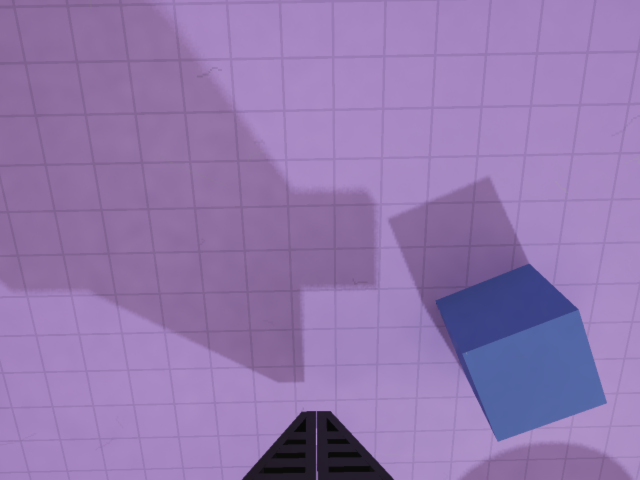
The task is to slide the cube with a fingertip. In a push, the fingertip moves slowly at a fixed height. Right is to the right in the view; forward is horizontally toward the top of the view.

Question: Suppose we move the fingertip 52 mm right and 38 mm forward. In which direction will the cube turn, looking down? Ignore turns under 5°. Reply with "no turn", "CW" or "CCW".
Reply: CW

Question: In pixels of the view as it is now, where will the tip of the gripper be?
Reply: (512, 310)

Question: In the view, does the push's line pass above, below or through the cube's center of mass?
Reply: Above it

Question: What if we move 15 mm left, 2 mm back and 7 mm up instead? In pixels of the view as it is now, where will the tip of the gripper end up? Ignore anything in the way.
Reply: (262, 449)

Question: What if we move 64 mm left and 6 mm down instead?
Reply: (100, 416)
